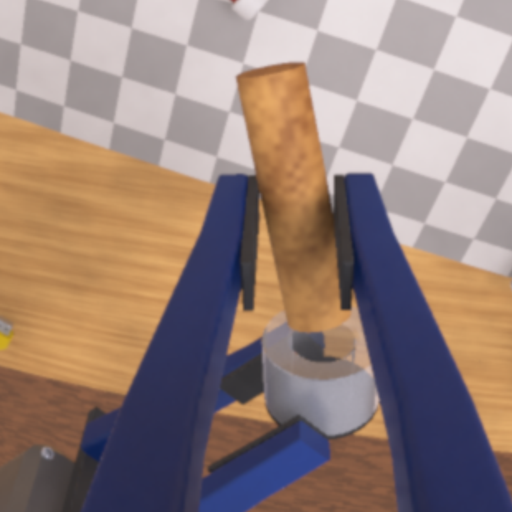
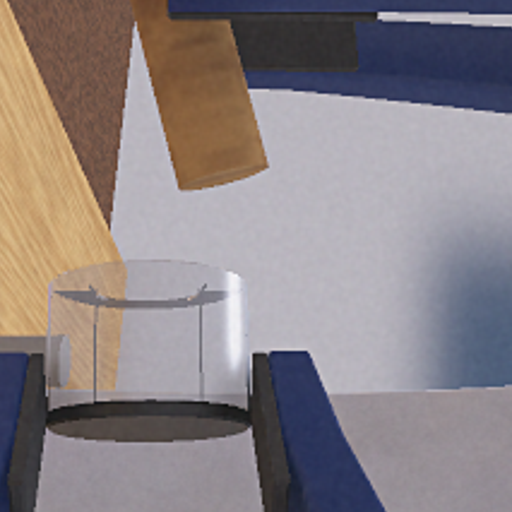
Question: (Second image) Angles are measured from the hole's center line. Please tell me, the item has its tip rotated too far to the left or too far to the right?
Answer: Too far to the right.

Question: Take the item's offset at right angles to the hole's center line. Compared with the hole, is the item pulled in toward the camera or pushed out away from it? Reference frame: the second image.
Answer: Pulled in

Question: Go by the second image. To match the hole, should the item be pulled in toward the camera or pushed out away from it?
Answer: Pushed out

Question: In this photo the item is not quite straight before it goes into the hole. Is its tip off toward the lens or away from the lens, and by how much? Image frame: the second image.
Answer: Away from the lens, 11°

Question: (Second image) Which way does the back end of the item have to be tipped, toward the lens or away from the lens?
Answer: Away from the lens

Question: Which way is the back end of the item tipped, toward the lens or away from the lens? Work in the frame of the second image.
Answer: Toward the lens

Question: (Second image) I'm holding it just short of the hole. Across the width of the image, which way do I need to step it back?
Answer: To the left.
